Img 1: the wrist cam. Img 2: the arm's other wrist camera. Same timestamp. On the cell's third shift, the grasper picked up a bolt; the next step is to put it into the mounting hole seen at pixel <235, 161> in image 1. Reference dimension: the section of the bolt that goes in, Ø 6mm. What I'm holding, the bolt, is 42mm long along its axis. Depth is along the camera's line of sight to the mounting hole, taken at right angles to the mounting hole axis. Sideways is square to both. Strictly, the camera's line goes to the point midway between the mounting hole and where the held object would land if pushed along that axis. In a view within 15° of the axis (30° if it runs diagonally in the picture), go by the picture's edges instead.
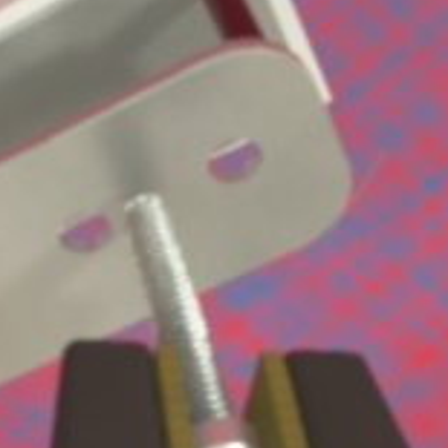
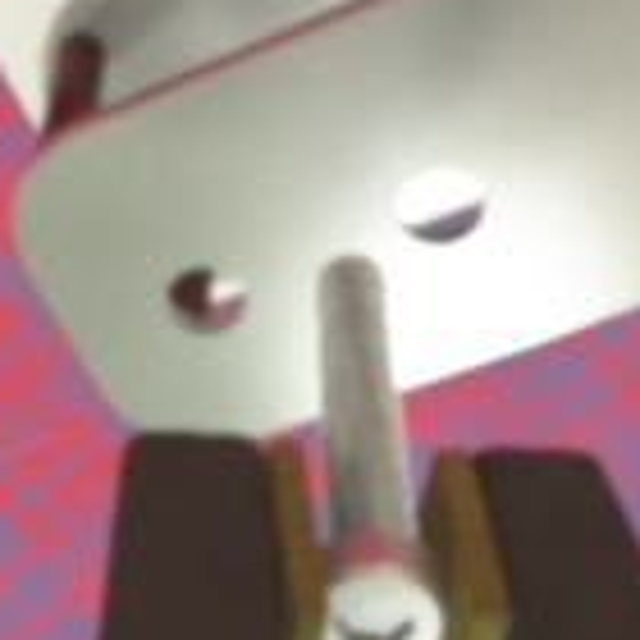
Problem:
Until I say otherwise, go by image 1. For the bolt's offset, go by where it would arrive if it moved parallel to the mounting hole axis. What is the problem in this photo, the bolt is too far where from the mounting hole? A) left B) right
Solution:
A

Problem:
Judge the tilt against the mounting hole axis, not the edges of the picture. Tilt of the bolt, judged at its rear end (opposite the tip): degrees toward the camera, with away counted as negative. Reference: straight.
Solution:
-2°

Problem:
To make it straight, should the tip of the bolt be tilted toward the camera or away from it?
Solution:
The tip should be tilted 2° away from the camera.

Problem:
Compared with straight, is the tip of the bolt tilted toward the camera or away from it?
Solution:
The tip is tilted 2° toward the camera.
